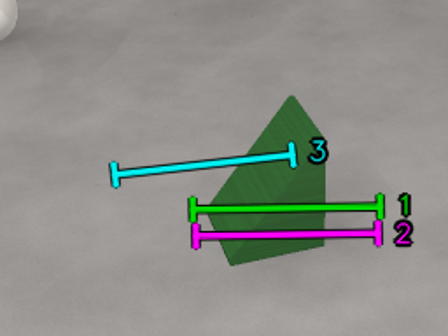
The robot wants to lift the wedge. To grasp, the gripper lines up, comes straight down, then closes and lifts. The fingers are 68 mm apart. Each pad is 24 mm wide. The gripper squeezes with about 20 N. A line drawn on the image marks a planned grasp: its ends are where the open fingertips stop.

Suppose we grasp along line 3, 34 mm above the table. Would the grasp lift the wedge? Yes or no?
No
